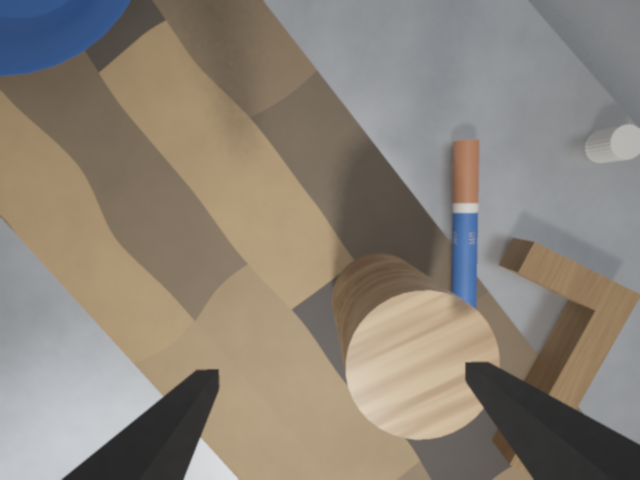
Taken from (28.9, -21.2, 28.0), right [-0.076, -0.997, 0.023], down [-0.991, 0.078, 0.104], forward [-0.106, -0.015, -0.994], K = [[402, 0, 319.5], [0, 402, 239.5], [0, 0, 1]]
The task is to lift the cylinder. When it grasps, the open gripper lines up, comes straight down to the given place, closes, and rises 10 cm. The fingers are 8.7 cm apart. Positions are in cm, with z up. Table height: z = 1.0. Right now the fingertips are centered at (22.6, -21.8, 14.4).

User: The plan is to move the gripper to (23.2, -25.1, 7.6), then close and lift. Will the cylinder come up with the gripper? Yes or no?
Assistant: Yes

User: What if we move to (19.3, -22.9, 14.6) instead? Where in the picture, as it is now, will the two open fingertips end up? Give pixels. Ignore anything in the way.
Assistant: (256, 467) and (498, 458)

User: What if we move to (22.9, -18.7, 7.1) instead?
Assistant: (190, 316) and (353, 311)

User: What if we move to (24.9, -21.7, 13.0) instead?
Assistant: (219, 305) and (446, 300)

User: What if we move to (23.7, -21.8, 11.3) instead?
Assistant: (233, 320) and (436, 315)
